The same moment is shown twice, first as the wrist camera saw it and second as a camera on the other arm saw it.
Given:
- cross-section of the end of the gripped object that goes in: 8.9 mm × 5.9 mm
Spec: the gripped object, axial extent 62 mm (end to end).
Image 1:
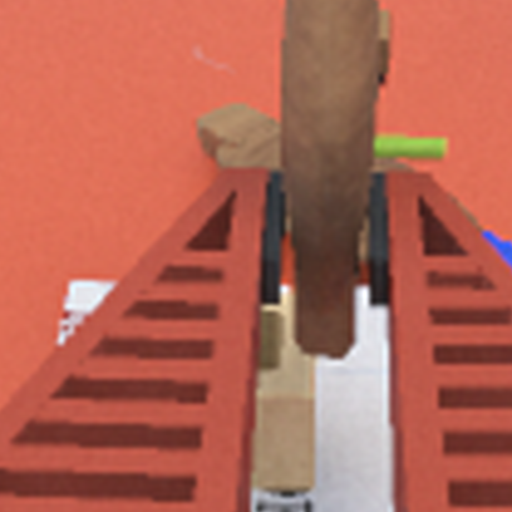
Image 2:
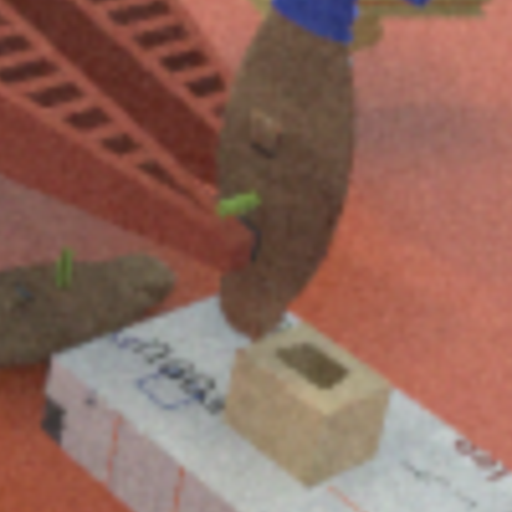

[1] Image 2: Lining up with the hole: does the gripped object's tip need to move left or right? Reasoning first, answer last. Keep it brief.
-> Tip at x=249, y=327, hole at x=314, y=364
Gap along the axis ≈ 4.9 mm
Pushed straight in, it lands at x=243, y=357
Its miss has a component of 70.4 px left
Scale that way ≈ 7.4 px/mm
Offset = 70.4 / 7.4 = 9.5 mm
Answer: right

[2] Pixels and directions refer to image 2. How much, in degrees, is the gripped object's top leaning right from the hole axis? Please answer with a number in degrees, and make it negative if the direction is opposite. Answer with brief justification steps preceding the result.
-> Tip at x=249, y=327
30 mm back along its center line: x=287, y=135
If it were straight, that would be at x=287, y=135
The difference has a component of 0.0 px left
At about 7.75 px/mm, that's 0.0 / 7.75 = 0.0 mm
Its top leans asin(0.0 / 30) = 0° that way
Answer: 0
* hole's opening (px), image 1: x=246, y=339
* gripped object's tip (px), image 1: x=323, y=339
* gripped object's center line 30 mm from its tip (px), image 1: x=329, y=58
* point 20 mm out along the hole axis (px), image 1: x=244, y=167
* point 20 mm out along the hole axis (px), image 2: x=340, y=240
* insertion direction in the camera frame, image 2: [-0.12, 0.92, 0.38]
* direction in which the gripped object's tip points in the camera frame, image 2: [-0.12, 0.92, 0.38]
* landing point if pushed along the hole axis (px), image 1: x=323, y=379
